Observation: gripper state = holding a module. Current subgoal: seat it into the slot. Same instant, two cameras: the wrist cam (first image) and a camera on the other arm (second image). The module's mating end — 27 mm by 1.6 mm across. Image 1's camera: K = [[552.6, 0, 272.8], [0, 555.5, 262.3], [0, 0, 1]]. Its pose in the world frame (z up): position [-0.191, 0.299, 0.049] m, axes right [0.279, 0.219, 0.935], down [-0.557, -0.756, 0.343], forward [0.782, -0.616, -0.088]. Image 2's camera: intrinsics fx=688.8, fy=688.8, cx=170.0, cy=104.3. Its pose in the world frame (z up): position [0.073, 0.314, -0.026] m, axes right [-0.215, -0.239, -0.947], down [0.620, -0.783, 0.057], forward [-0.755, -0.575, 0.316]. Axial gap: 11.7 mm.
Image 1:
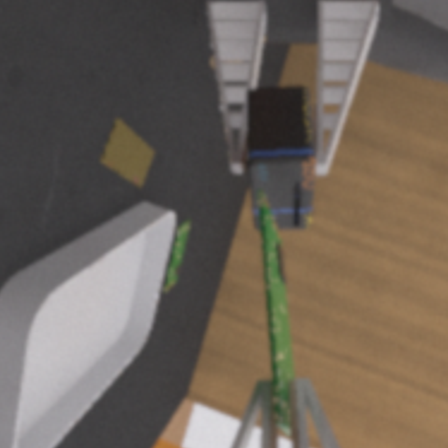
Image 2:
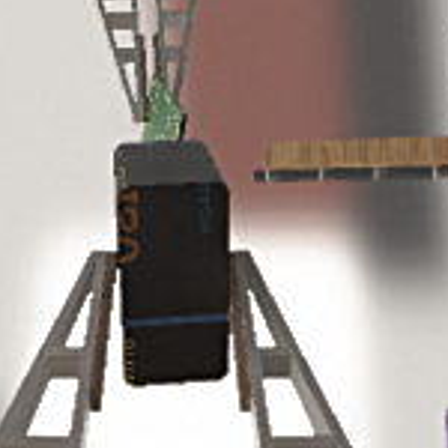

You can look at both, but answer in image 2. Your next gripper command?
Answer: Tilt the module's back end 2° right, pivoting on its tip. Roll it 11° clockwise, as seen from its back end. Shift the module 11.7 mm left and 12.2 mm away from the camera. Then slide it straight in.

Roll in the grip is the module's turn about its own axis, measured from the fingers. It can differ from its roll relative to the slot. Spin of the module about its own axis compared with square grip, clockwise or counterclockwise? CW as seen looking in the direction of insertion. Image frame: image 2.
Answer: Counterclockwise
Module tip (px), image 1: [269, 213]
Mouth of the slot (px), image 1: [296, 205]
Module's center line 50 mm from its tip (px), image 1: [283, 368]
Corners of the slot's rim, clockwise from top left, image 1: [294, 181], [301, 181], [299, 226], [293, 226]
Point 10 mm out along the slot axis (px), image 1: [298, 230]
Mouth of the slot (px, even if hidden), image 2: [141, 241]
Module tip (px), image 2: [175, 167]
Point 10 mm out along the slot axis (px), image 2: [139, 224]
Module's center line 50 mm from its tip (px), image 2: [154, 120]
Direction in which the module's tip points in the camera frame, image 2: [0.13, 0.21, -0.97]
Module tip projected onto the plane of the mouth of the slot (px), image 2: [180, 182]
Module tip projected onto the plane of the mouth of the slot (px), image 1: [268, 182]

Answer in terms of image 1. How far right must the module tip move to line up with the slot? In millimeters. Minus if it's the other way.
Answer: 9.2
